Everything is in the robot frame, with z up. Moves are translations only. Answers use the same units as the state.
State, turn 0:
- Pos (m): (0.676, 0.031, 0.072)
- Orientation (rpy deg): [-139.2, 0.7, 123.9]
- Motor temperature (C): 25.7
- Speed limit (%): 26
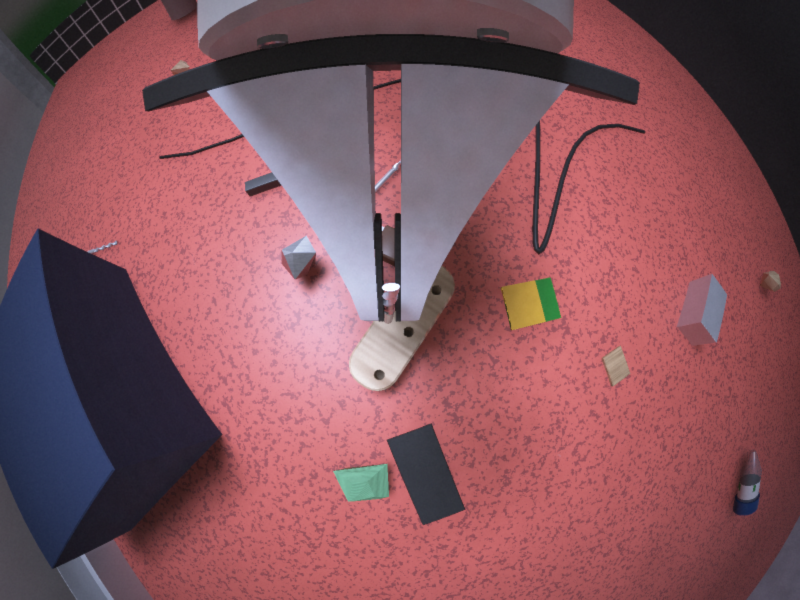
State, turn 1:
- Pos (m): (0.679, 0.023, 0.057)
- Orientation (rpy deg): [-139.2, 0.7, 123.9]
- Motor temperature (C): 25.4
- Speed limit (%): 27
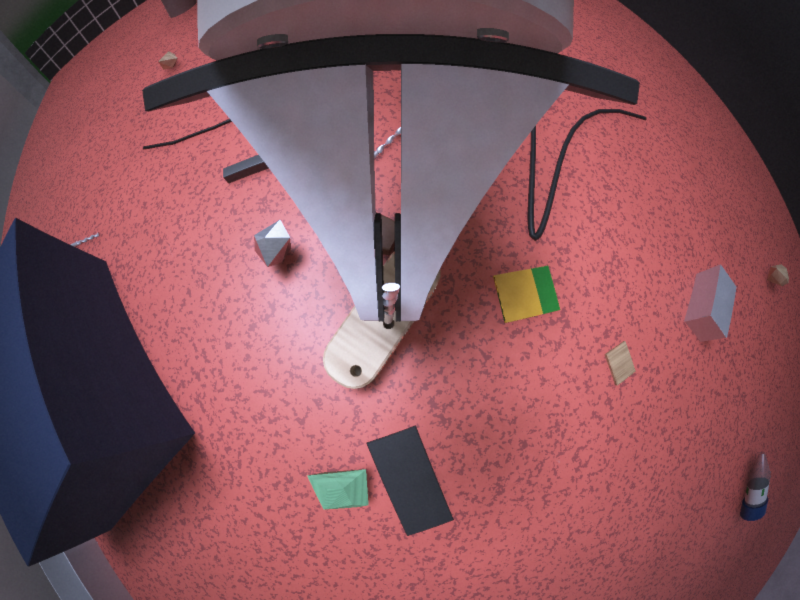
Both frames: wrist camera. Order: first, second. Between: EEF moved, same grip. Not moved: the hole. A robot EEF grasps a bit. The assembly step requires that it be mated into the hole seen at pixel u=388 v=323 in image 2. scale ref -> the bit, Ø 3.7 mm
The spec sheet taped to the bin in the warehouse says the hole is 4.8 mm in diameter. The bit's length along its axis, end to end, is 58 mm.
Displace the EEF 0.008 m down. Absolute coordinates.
(0.679, 0.023, 0.049)

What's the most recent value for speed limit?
27%
